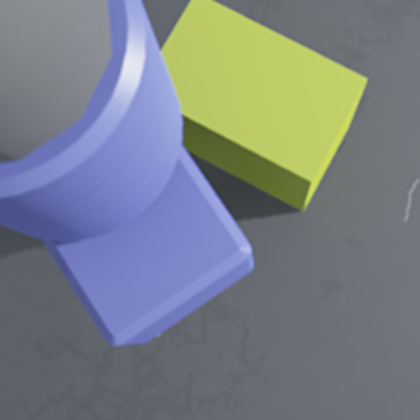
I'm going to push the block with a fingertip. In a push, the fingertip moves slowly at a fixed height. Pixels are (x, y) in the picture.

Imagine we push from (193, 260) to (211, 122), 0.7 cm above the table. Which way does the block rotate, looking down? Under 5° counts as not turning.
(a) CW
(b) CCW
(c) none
a
